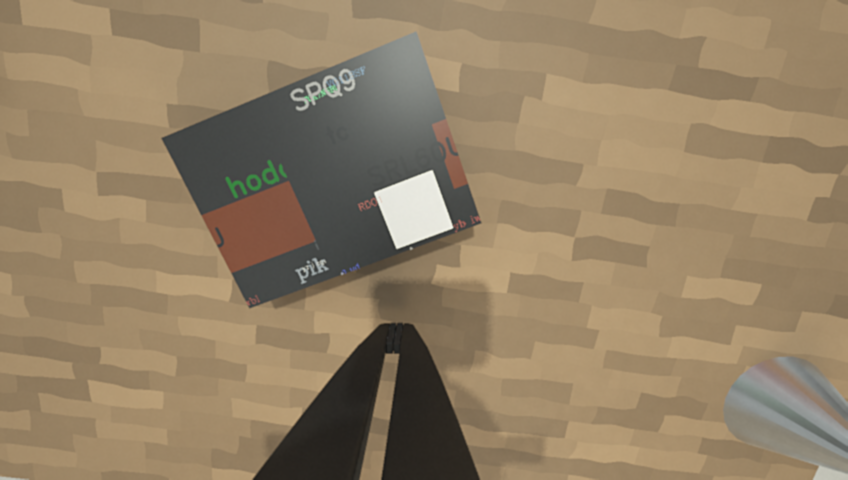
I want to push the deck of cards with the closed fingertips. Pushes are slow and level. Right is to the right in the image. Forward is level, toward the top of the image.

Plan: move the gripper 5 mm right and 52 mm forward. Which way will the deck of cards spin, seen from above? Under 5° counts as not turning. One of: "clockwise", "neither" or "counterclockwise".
counterclockwise
